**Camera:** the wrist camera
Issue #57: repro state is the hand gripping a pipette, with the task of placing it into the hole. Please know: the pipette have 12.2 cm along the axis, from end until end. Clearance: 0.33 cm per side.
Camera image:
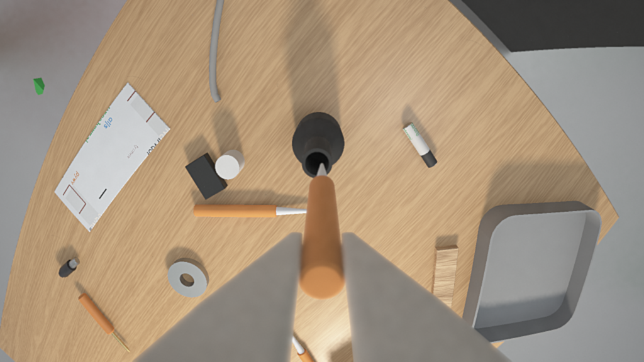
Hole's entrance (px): (317, 163)
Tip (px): (322, 164)
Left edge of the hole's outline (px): (304, 163)
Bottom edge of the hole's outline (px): (317, 175)
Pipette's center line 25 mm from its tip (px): (322, 176)
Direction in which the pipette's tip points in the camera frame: [0.00, -0.28, 0.96]
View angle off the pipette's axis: 13.8°
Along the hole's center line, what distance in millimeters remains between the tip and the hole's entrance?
Unclear from nearly end-on: roughly 0 to 19 mm. A side view would help.
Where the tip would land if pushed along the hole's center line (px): (322, 162)
